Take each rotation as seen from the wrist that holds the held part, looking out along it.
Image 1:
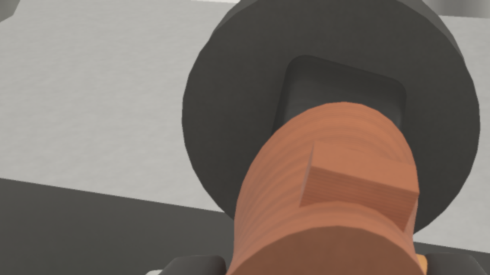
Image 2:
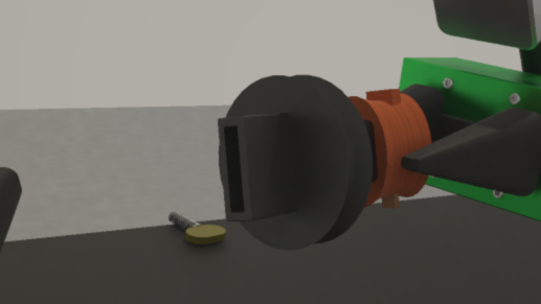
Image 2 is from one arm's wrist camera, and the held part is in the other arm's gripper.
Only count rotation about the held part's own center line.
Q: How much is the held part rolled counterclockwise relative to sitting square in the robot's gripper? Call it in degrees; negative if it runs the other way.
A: -17
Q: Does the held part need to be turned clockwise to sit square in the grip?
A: No
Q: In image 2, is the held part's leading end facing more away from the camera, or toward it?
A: Toward
